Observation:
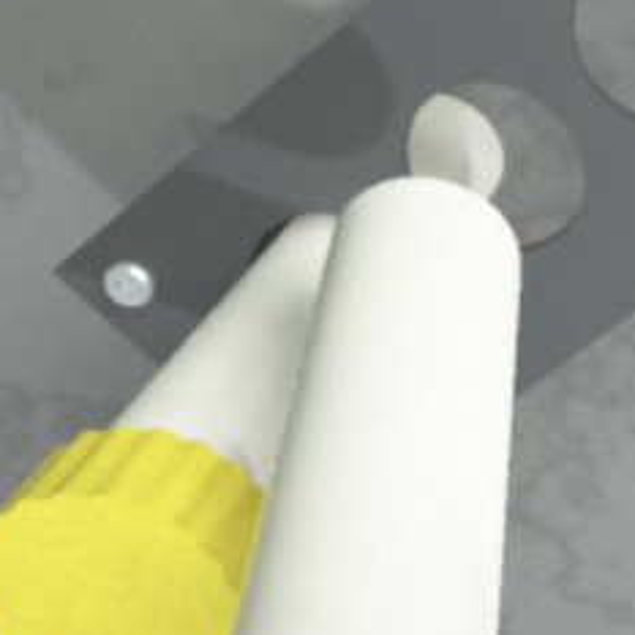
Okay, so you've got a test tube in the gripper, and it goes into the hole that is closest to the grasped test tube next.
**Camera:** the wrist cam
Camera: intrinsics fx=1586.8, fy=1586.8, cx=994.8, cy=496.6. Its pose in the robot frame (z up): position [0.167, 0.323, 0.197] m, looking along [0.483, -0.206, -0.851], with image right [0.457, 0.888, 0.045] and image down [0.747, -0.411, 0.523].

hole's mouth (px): [493, 171]
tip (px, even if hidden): [427, 254]
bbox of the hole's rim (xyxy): [402, 83, 583, 253]
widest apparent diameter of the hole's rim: 189 px
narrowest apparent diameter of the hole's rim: 160 px
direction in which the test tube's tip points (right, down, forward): [-0.20, -0.61, 0.77]
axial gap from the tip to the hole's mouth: 24.2 mm
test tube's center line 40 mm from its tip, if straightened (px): [265, 498]
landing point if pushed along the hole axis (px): [491, 157]

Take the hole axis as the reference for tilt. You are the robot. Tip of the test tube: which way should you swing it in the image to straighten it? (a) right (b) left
a

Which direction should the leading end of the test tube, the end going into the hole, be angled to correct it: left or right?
right

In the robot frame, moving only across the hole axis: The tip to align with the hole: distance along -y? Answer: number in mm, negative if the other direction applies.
+0.6

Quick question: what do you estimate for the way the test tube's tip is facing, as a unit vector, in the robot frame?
[-0.17, -0.08, -0.98]

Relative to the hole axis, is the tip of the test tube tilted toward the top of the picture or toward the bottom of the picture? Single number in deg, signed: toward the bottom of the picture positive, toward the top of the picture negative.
-7

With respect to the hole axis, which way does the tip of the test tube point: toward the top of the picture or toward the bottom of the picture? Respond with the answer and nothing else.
up

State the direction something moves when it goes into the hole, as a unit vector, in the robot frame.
[0.00, 0.00, -1.00]

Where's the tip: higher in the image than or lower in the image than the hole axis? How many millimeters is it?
higher, 1.4 mm
